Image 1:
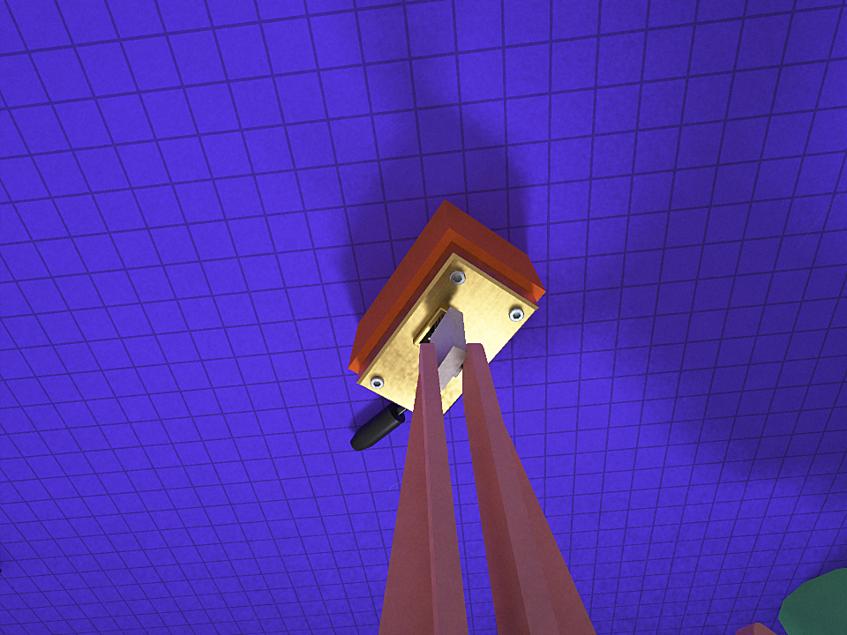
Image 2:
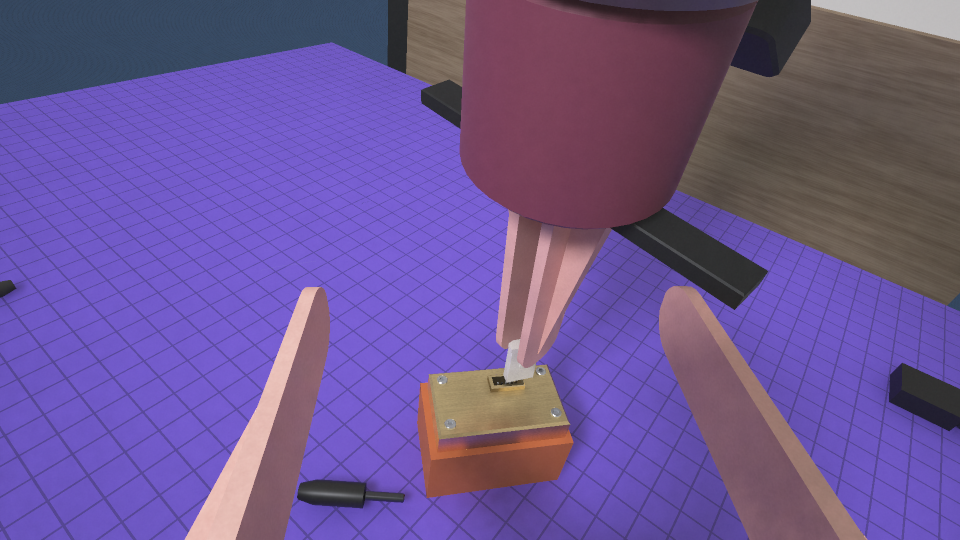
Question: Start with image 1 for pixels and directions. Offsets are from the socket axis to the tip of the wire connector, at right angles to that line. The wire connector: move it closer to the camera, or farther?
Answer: Farther
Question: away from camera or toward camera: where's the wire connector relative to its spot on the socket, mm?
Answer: toward camera, 3.8 mm
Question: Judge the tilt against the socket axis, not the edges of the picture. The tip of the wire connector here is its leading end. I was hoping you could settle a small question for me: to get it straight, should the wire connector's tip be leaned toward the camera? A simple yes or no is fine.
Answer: No
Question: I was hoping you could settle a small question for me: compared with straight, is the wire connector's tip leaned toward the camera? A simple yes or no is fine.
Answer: Yes
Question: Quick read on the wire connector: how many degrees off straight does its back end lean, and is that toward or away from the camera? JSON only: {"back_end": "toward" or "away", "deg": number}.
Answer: {"back_end": "away", "deg": 2}
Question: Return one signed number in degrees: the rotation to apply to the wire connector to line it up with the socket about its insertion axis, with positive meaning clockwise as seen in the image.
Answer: 6
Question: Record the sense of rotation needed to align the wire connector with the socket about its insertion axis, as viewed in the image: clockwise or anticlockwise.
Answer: clockwise
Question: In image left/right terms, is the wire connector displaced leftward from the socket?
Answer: No
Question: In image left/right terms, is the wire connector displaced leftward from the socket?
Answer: No
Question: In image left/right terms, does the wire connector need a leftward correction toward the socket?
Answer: Yes
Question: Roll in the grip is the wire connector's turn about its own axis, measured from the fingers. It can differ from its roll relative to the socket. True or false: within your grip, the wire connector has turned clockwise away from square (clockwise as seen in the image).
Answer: True
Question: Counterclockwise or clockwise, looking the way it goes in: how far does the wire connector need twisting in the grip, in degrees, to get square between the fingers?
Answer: counterclockwise, 26 degrees
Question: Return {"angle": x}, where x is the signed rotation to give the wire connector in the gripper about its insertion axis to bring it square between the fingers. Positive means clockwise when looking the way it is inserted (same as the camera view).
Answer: {"angle": -26}
